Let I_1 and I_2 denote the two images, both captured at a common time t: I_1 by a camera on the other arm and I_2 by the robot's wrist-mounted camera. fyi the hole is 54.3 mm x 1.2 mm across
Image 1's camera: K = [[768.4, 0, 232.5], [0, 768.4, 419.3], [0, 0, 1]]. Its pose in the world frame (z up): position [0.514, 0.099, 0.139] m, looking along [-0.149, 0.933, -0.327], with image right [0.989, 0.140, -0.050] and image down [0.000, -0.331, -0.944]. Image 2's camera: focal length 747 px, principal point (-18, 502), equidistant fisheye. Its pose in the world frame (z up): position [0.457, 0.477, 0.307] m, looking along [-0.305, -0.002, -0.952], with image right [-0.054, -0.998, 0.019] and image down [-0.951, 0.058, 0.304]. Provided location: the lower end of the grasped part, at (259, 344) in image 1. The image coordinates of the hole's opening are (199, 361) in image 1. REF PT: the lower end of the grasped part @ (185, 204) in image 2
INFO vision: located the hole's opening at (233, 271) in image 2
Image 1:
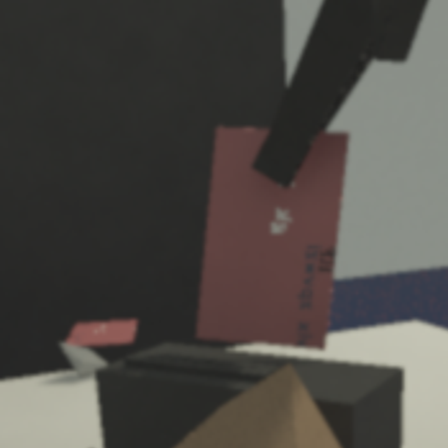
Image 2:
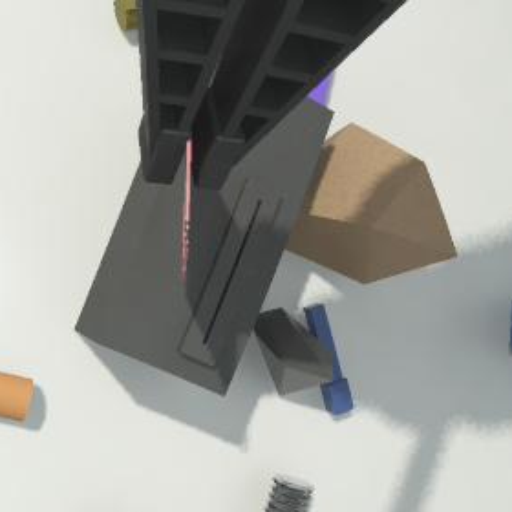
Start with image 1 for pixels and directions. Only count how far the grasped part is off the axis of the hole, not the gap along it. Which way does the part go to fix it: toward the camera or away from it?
Toward the camera, 13.3 mm.

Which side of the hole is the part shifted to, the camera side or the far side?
The far side, 13.3 mm.

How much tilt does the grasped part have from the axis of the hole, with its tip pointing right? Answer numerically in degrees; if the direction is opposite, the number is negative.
-8.8

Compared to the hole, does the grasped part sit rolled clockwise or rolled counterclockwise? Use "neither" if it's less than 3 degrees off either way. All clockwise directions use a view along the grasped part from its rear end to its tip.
counterclockwise

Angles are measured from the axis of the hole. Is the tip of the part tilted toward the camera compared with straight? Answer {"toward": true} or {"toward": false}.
{"toward": true}

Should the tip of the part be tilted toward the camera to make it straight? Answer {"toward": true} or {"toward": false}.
{"toward": false}
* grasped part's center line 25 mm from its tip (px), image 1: (266, 282)
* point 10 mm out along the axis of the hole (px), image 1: (197, 337)
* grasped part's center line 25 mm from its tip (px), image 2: (186, 188)
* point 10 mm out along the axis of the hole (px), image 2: (243, 271)
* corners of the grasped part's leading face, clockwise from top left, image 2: (185, 131), (188, 131), (184, 280), (181, 280)
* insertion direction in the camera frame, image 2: [-0.02, -0.30, 0.95]
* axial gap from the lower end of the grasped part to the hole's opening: 2.6 mm
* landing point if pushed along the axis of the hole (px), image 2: (183, 204)
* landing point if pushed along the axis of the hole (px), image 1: (260, 350)
